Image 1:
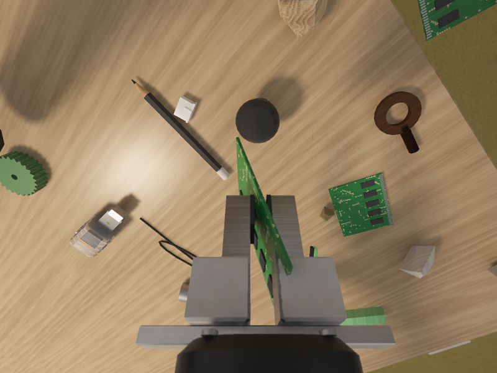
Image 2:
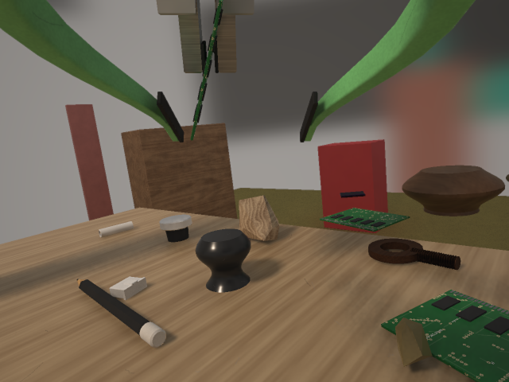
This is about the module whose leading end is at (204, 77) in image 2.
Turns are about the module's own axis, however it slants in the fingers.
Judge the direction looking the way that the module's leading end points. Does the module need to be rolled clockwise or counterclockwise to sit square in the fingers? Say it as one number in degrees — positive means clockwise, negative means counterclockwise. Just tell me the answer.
16
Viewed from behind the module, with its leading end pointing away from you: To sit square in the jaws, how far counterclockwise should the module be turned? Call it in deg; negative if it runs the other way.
-16
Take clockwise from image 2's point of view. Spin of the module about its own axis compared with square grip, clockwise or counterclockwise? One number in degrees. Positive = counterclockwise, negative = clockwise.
-16
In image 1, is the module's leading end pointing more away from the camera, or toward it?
away
